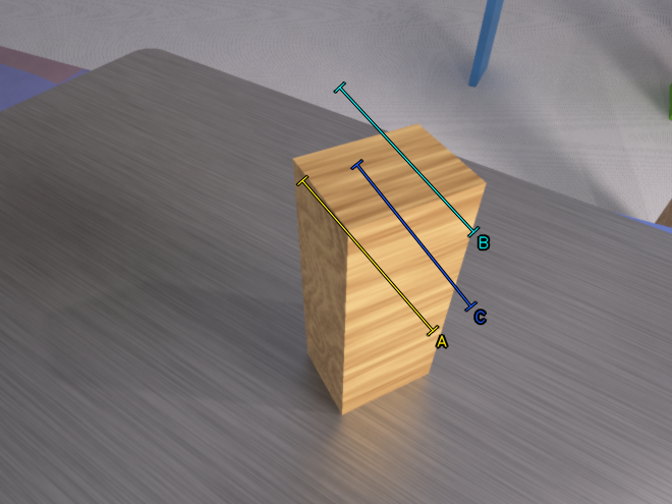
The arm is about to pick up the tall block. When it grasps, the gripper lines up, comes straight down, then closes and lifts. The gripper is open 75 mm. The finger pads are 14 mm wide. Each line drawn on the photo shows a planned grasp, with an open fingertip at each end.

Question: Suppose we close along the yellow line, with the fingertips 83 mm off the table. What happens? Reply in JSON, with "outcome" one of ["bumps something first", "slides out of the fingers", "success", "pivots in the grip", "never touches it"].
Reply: {"outcome": "success"}
